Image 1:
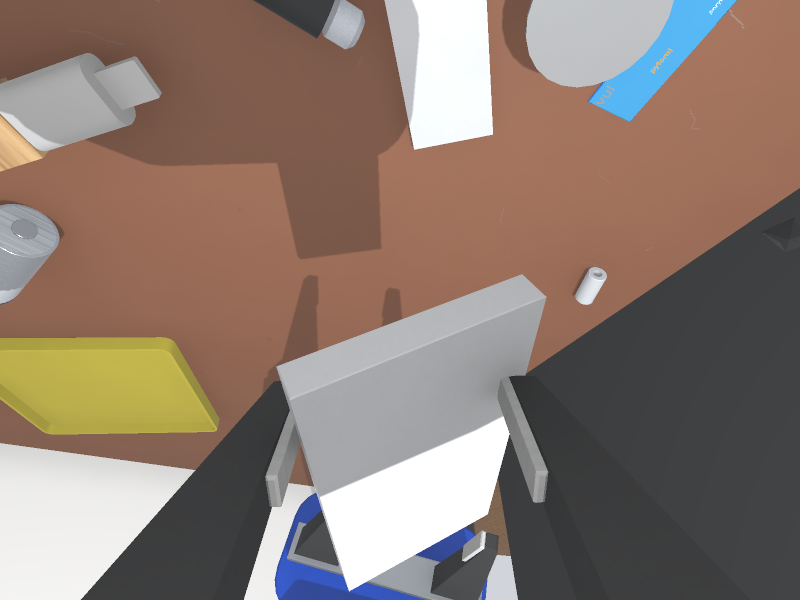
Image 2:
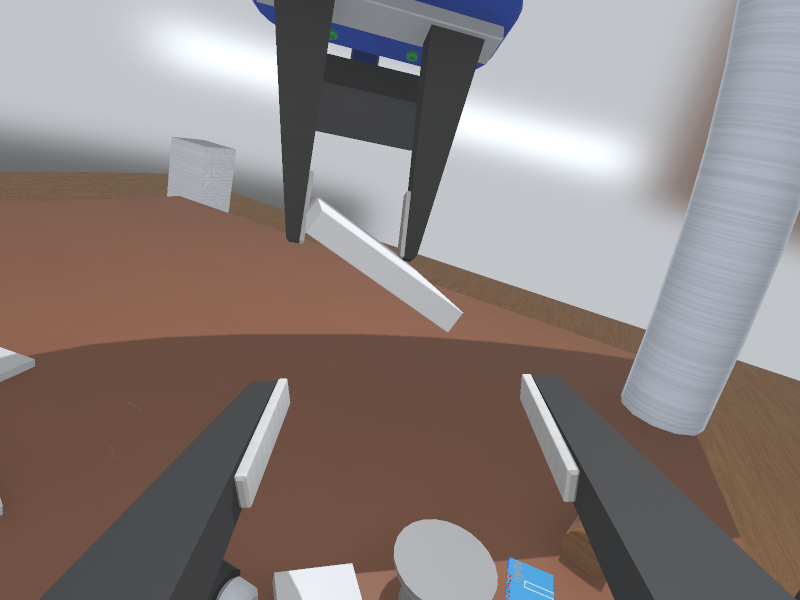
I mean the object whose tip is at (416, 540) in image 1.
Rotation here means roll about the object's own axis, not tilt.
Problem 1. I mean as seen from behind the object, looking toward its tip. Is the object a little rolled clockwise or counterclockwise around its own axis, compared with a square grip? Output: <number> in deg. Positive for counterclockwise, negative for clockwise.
+26
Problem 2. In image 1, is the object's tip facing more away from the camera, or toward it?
Away
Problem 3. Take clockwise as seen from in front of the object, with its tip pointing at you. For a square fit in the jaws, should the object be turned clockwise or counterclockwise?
Counterclockwise
